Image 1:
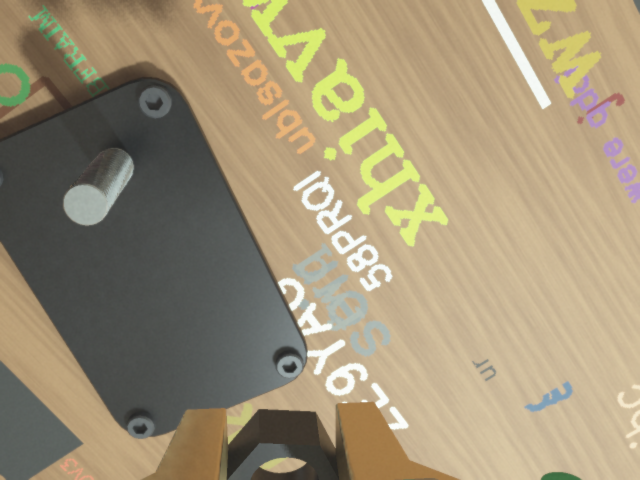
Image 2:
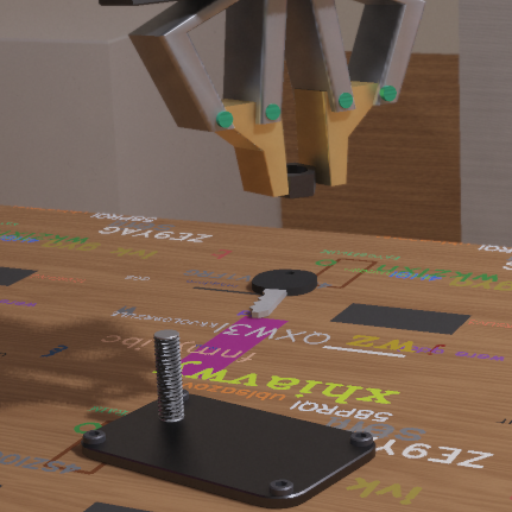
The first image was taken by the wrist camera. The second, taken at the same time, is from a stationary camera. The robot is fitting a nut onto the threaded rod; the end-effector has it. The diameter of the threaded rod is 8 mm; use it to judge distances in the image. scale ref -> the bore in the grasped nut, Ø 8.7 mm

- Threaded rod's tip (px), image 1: [85, 205]
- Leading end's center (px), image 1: [282, 447]
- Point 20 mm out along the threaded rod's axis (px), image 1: [53, 246]
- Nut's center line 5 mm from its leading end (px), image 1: [283, 474]
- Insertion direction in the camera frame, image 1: [-0.07, -0.35, 0.94]
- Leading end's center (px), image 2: [292, 191]
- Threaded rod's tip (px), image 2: [166, 333]
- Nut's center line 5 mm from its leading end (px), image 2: [292, 175]
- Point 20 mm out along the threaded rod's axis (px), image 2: [162, 269]
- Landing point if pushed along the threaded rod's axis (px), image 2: [298, 329]
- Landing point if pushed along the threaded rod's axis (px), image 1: [277, 307]

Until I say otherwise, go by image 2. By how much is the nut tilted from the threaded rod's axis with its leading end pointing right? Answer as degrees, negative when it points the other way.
-3

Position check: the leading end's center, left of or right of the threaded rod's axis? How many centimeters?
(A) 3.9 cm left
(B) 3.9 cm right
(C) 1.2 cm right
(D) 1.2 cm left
B

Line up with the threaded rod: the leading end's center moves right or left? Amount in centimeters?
Left, 3.9 cm

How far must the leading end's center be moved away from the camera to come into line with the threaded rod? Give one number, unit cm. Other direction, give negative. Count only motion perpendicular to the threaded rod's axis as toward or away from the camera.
0.3

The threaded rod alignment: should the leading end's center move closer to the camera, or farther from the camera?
Farther

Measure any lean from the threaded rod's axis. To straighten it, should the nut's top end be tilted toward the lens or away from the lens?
Away from the lens, 3 degrees.

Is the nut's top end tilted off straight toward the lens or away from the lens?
Toward the lens, 3 degrees.

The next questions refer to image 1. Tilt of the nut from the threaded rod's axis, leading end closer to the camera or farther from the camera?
Closer

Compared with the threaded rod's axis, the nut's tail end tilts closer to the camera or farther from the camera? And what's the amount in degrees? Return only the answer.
Farther, 4 degrees
